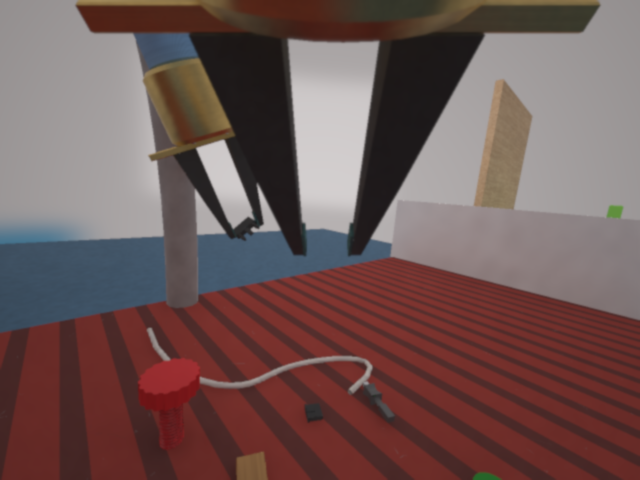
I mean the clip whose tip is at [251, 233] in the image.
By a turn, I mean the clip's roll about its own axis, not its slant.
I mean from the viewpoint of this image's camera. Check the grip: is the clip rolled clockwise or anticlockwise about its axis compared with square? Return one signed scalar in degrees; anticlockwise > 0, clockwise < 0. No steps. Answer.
17
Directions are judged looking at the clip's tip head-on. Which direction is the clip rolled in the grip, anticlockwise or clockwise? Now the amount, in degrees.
17° anticlockwise
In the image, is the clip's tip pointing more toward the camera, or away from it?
toward
